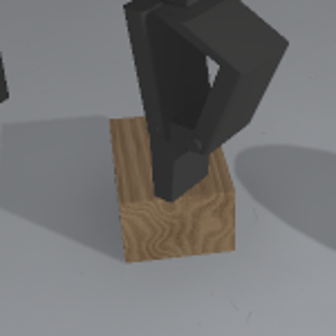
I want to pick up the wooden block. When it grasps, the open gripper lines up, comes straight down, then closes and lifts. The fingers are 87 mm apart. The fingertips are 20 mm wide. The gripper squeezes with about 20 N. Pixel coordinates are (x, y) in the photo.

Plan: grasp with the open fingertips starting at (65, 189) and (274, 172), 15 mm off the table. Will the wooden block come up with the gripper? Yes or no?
Yes
